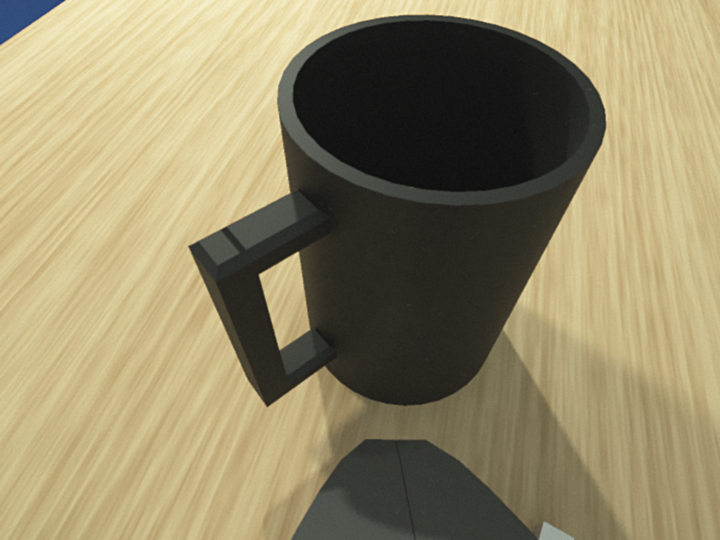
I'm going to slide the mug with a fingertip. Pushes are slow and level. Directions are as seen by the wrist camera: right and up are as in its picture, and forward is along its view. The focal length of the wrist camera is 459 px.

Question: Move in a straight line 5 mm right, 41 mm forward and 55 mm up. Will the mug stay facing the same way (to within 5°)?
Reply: Yes
